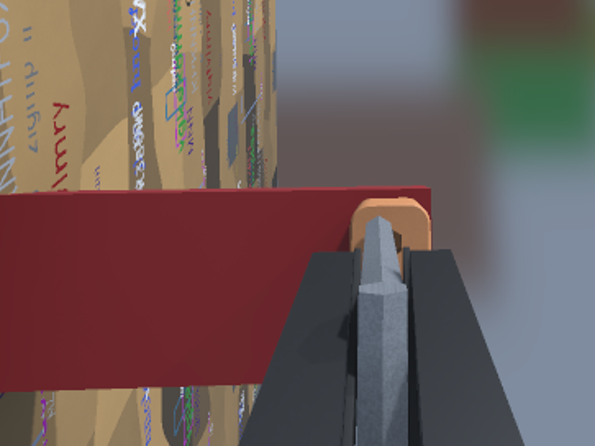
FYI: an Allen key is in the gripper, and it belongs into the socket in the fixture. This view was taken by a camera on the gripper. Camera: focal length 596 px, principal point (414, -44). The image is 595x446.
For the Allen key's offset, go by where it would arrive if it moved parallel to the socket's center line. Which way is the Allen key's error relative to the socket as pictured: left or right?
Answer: Left
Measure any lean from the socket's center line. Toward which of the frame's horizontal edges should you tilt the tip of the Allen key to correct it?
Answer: Toward the bottom edge
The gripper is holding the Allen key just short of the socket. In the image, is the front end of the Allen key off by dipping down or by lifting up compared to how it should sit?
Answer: up
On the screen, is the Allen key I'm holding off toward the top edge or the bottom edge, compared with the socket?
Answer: top
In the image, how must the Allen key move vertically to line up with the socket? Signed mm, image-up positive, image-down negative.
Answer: -3.3 mm
